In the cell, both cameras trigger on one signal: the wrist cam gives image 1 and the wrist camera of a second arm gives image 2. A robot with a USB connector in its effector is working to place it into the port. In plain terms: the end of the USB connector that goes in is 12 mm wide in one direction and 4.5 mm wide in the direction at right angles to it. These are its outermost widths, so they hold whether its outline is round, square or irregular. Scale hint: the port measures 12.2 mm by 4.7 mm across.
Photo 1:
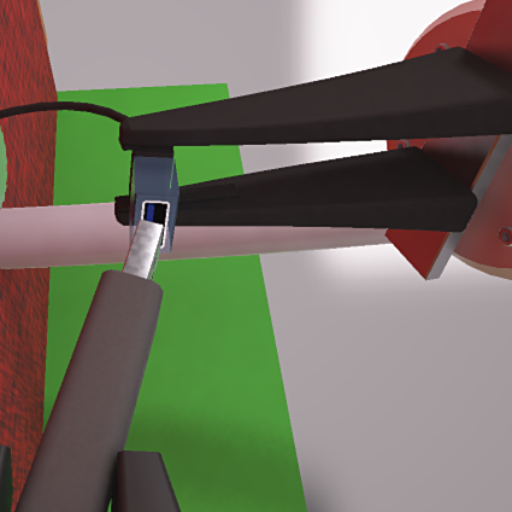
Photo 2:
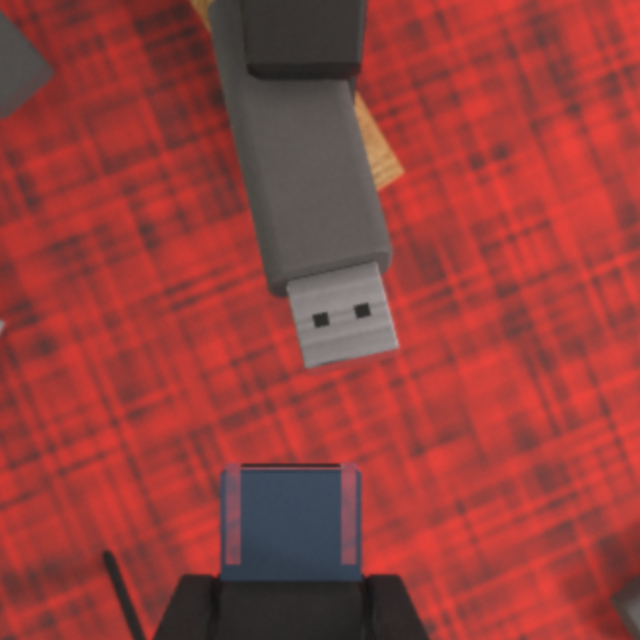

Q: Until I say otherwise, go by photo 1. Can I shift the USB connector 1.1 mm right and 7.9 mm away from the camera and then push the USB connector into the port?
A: No. Tilt the USB connector's tail end 17 degrees right and 11 degrees towards the camera, pivoting on its tip. Then make that move, and guide it straight in.

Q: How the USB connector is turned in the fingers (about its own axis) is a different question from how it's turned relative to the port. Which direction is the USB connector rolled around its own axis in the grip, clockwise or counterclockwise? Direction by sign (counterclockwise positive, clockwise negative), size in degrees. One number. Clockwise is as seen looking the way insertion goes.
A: 2

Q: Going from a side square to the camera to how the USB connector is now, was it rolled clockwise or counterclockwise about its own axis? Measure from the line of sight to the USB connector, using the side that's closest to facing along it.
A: counterclockwise
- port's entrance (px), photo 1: [153, 225]
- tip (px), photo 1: [149, 240]
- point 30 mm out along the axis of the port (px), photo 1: [162, 350]
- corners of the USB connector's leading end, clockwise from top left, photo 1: [139, 217], [164, 224], [158, 261], [135, 254]
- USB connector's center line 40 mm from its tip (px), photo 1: [72, 485]
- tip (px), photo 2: [352, 363]
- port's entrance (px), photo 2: [290, 465]
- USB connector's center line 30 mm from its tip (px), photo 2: [300, 153]
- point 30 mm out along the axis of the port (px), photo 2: [290, 222]
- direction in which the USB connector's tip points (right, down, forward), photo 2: [0.21, 0.93, -0.28]
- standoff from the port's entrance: 12.6 mm
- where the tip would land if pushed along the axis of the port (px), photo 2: [352, 463]
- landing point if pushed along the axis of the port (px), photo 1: [146, 196]

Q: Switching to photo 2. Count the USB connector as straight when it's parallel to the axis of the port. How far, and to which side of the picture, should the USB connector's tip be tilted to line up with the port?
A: 13° to the left

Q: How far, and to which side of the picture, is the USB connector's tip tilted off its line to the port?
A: 13° to the right
